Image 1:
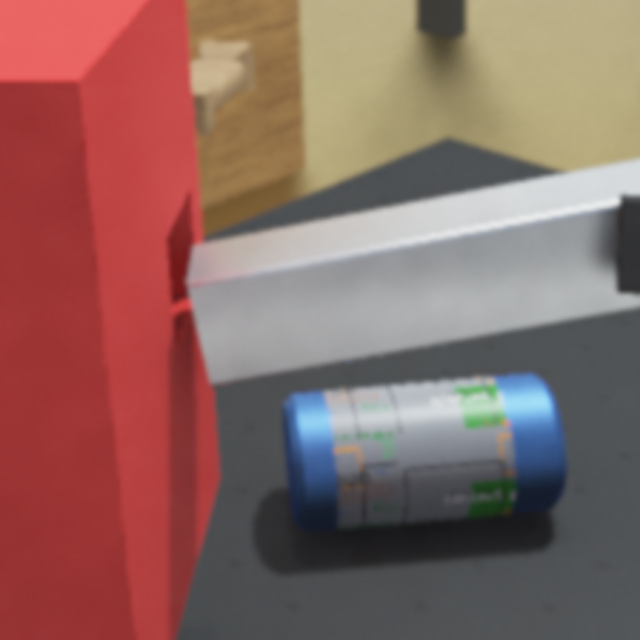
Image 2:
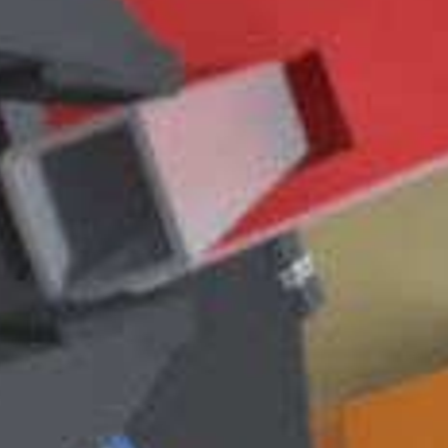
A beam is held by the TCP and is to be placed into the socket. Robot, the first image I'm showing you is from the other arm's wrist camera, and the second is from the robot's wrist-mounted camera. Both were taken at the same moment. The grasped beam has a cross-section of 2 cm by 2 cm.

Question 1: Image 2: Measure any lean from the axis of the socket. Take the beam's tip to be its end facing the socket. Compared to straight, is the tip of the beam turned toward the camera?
No
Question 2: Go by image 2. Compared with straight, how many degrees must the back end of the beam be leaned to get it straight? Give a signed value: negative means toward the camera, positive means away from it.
+11°
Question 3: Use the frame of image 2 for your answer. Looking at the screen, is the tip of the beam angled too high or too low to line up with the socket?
Too high
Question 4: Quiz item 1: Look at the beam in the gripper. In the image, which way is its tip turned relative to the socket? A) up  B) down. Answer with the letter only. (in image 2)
A
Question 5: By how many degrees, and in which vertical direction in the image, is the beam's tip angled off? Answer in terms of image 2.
5° up
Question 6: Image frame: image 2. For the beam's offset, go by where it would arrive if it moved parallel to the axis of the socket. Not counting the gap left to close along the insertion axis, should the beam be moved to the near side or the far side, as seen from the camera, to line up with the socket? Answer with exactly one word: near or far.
near
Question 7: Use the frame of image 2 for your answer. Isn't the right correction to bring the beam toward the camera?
Yes
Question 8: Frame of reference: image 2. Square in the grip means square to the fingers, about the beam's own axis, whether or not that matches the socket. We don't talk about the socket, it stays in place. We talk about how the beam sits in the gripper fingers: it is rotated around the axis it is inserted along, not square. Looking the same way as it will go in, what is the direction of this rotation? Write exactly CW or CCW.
CCW
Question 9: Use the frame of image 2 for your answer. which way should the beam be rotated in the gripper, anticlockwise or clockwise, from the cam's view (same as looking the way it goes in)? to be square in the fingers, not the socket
clockwise
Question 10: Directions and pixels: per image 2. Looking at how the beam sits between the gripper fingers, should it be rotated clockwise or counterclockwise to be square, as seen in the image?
Clockwise
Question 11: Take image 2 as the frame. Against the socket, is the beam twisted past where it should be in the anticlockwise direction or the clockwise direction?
clockwise
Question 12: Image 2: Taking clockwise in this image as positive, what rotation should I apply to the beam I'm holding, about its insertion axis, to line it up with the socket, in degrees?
-5°
